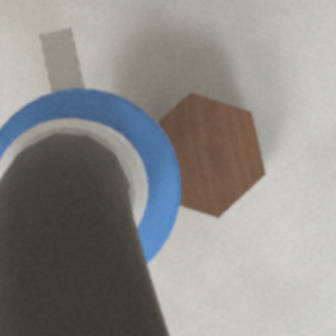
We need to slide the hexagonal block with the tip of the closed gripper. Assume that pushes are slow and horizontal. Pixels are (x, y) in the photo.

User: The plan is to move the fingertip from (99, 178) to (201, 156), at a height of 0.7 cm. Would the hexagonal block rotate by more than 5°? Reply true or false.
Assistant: false
